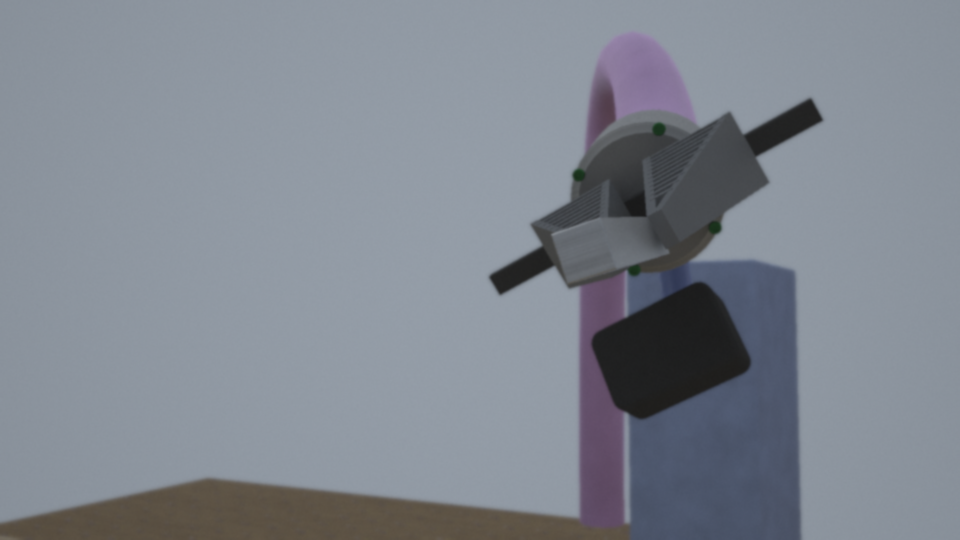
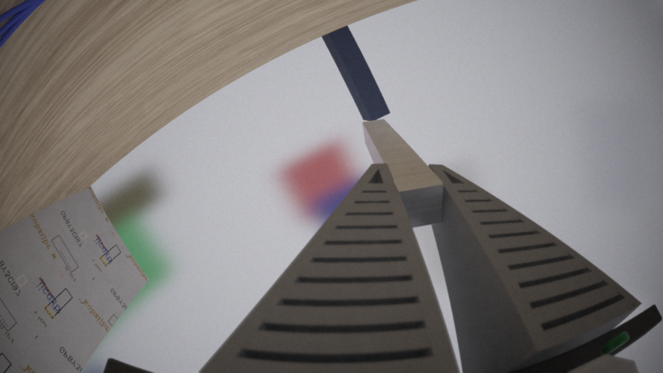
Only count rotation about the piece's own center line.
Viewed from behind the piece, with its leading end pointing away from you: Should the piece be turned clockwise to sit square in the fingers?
yes

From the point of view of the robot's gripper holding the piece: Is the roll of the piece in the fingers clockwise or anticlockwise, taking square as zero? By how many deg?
10° anticlockwise

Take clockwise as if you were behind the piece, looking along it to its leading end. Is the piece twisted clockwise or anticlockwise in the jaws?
anticlockwise

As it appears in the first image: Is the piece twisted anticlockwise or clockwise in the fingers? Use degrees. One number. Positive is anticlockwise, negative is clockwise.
-10
